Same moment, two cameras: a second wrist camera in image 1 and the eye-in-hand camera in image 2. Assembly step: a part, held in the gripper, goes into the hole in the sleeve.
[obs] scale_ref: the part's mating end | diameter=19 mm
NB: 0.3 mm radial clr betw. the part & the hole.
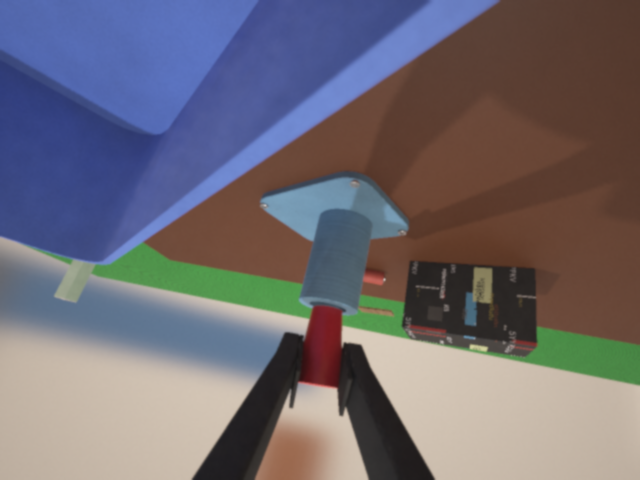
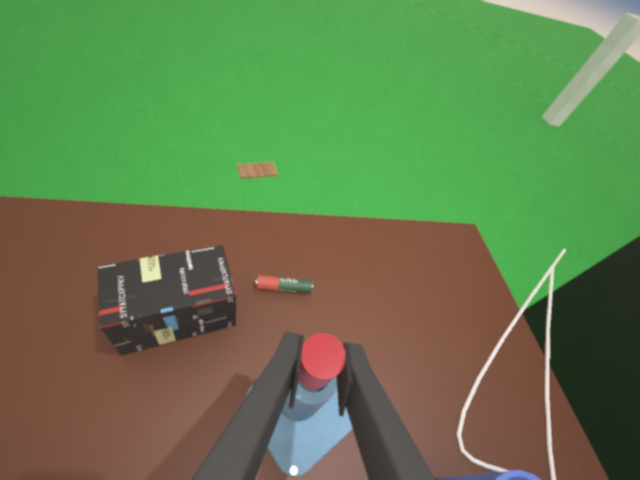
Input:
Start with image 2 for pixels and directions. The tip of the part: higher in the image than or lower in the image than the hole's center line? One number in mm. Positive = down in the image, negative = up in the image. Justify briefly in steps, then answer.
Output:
Tip at x=313, y=374, hole at x=313, y=373
Gap along the axis ≈ 1.8 mm
Pushed straight in, it lands at x=312, y=375
Its miss has a component of 2.4 px down in the image
Scale that way ≈ 1.88 px/mm
Offset = 2.4 / 1.88 = 1.3 mm
=> 1.3
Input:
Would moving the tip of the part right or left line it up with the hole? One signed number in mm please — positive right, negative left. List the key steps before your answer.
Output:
Tip at x=313, y=374, hole at x=313, y=373
Gap along the axis ≈ 1.8 mm
Pushed straight in, it lands at x=312, y=375
Its miss has a component of 0.3 px left
Scale that way ≈ 1.8 px/mm
Offset = 0.3 / 1.8 = 0.2 mm
=> 0.2
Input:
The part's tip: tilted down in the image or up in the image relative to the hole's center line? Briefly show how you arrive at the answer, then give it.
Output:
Tip at x=313, y=374
30 mm back along its center line: x=321, y=359
If it were straight, that would be at x=326, y=356
The difference has a component of 3.3 px down in the image
At about 2.13 px/mm, that's 3.3 / 2.13 = 1.5 mm
Its rear end leans asin(1.5 / 30) = 3° that way, so its tip points up in the image
=> Up
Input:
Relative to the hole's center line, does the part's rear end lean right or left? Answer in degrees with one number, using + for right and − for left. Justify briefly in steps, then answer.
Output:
Tip at x=313, y=374
30 mm back along its center line: x=321, y=359
If it were straight, that would be at x=326, y=356
The difference has a component of 4.4 px left
At about 2.08 px/mm, that's 4.4 / 2.08 = 2.1 mm
Its rear end leans asin(2.1 / 30) = 4° that way, so its tip points right
=> -4
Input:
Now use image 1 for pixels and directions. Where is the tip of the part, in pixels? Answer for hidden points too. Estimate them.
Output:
x=327, y=310
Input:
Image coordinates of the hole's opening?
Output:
x=327, y=307
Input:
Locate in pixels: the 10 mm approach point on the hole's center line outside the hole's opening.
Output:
x=323, y=326
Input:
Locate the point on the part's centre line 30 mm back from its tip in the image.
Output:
x=318, y=372
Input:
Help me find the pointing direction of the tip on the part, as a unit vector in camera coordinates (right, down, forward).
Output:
[0.14, -0.90, 0.41]
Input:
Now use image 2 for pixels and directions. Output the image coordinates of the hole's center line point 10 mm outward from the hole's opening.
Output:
x=316, y=367
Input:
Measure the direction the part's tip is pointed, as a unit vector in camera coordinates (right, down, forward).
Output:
[-0.14, 0.56, 0.82]
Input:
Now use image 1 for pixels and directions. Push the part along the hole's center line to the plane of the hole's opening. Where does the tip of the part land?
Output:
x=328, y=306
